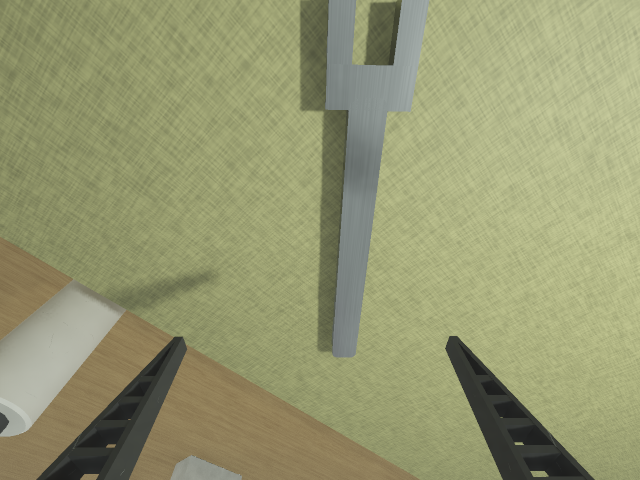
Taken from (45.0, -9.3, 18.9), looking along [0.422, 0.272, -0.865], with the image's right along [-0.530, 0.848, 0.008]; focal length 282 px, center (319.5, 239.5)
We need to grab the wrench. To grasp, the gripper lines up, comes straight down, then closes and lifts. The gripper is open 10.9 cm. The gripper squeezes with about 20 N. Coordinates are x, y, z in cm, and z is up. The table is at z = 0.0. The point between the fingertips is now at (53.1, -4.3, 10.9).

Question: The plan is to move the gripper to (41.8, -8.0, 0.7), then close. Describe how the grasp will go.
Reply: It swings in the fingers, since they grip too far from its center of mass.
